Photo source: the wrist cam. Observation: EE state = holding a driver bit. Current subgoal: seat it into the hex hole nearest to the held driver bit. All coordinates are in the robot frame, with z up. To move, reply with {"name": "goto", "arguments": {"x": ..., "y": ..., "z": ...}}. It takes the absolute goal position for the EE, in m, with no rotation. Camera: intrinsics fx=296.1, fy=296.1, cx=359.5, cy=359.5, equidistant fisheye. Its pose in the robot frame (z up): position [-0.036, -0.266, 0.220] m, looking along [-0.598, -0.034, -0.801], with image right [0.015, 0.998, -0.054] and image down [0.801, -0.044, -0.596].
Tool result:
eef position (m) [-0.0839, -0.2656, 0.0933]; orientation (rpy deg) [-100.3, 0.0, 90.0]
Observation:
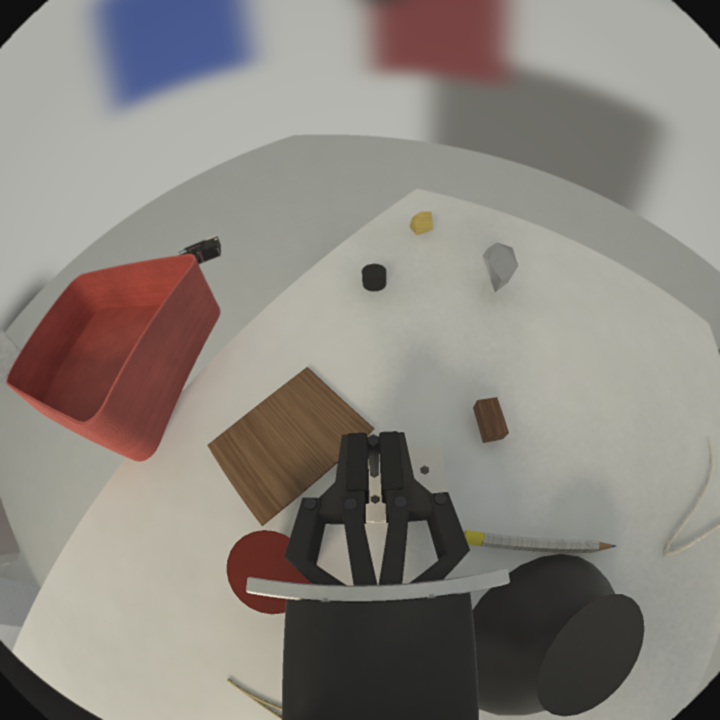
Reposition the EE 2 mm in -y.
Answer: {"name": "goto", "arguments": {"x": -0.0839, "y": -0.2676, "z": 0.0933}}
